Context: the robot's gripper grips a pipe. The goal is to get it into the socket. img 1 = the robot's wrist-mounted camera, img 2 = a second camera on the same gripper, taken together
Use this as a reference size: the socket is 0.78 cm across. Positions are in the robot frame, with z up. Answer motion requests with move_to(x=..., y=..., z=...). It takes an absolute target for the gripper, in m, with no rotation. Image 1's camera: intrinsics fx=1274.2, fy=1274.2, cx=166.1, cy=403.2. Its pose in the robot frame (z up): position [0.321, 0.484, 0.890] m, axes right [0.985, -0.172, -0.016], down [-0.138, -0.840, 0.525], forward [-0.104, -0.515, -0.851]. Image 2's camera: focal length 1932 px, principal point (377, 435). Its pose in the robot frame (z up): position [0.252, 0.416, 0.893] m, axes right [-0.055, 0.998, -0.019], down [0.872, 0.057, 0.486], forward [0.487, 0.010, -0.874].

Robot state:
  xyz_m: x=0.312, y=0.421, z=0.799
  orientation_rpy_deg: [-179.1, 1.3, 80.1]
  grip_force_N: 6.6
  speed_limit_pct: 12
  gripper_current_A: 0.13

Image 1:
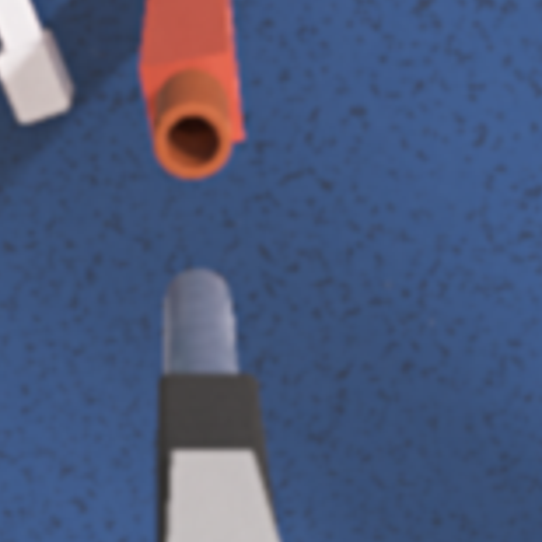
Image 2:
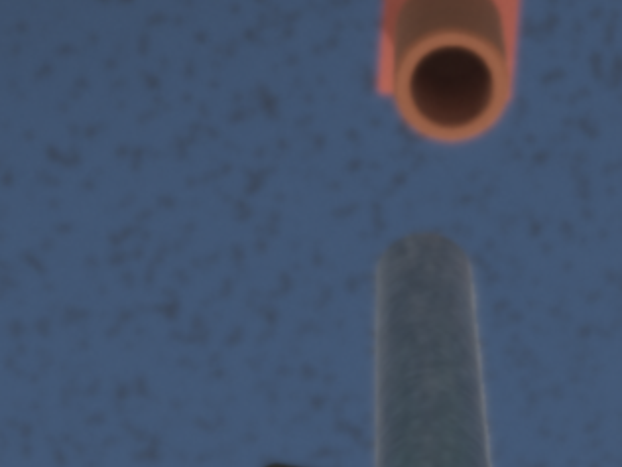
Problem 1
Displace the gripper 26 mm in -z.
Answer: move_to(x=0.312, y=0.421, z=0.773)
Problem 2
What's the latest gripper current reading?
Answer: 0.13 A
